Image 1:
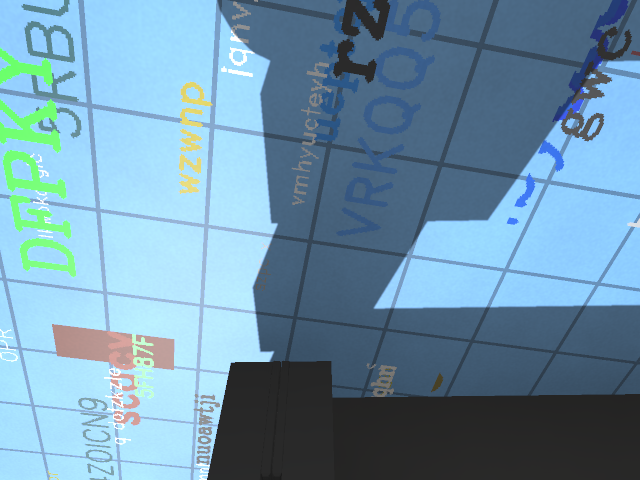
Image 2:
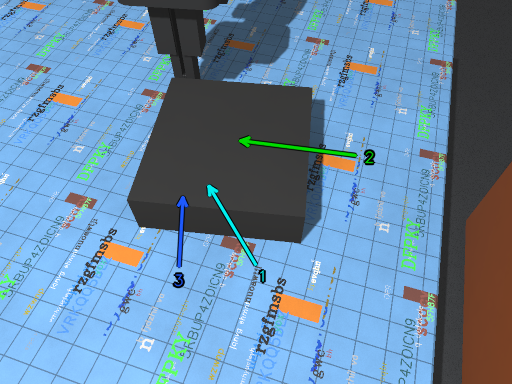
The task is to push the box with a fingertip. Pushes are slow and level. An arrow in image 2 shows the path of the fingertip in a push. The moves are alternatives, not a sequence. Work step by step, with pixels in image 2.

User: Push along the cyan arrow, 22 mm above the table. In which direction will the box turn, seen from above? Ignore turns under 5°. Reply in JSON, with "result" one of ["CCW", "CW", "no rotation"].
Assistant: Center of mass: (230, 153)
Path: (255, 264) to (209, 186)
Looking along the push, its line passes 35 mm left of the center of mass.
Pushing on the left turns it clockwise.
Answer: {"result": "CW"}

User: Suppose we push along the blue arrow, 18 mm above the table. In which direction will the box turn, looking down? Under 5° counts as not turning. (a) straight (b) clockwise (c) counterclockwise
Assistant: Center of mass: (230, 153)
Path: (179, 266) to (182, 197)
Looking along the push, its line passes 44 mm left of the center of mass.
Pushing on the left turns it clockwise.
Answer: b
